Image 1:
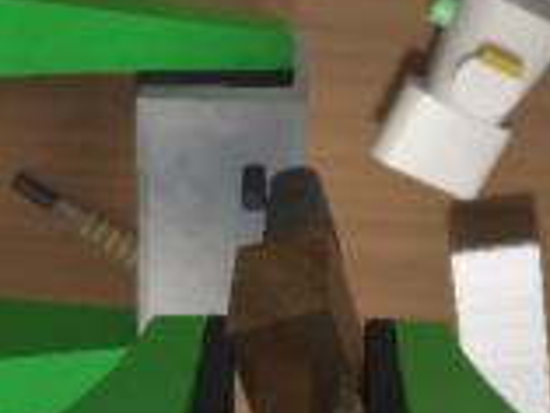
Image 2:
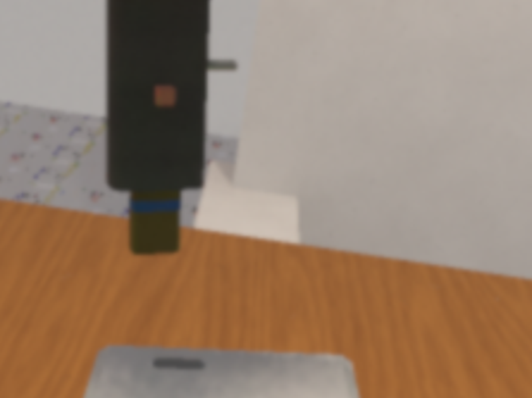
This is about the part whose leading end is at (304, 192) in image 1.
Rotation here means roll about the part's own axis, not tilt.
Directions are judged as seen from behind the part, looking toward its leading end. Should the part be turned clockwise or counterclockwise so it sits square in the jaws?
clockwise
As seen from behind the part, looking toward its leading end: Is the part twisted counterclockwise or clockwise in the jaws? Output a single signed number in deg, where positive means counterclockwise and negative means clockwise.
+18
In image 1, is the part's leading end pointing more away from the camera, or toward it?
away
